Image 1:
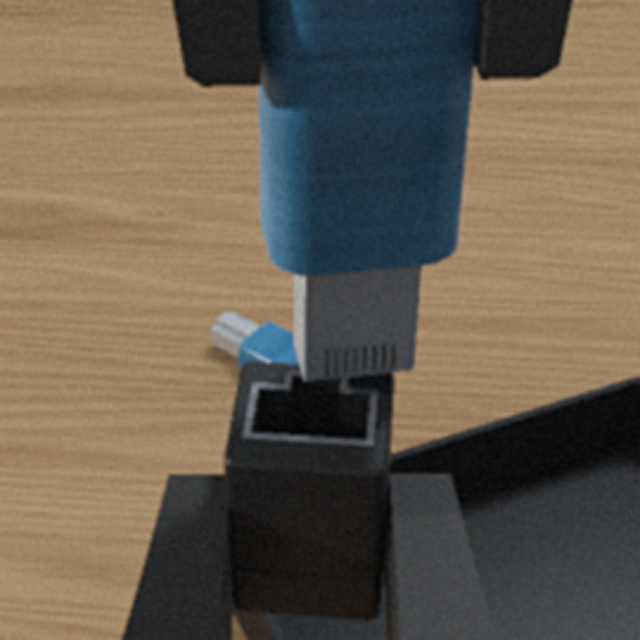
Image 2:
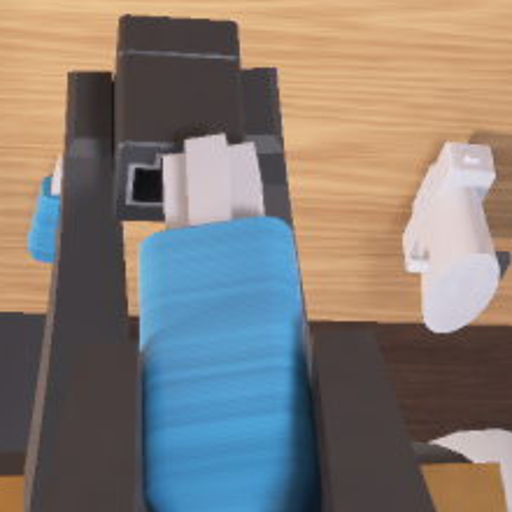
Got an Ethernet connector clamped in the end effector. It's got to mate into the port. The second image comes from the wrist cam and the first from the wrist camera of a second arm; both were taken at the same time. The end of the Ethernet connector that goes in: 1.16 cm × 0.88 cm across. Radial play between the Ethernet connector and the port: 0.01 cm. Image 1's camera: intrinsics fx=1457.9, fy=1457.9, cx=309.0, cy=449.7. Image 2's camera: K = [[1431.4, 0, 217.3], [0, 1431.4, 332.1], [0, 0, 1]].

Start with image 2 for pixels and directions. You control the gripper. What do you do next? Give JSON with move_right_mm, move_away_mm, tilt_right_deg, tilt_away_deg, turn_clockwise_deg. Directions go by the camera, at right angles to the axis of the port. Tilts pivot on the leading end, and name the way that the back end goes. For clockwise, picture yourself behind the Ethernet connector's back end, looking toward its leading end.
{"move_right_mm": -4.5, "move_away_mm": 6.3, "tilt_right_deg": -1, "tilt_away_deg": 3, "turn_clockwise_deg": 16}
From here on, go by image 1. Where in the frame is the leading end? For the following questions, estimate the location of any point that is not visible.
(353, 357)
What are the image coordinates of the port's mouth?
(311, 413)
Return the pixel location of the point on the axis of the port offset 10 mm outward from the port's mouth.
(311, 340)
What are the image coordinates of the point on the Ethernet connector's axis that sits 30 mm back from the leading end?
(363, 99)
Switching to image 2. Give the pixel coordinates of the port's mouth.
(177, 186)
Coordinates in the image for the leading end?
(212, 165)
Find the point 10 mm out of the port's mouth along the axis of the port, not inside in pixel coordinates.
(179, 246)
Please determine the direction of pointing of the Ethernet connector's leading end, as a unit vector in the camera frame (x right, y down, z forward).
[-0.05, -0.79, 0.61]
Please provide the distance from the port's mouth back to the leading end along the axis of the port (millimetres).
2.0 mm
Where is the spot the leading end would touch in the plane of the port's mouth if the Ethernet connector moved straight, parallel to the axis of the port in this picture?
(211, 153)
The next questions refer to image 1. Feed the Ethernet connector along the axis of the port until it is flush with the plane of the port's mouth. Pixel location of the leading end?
(352, 372)
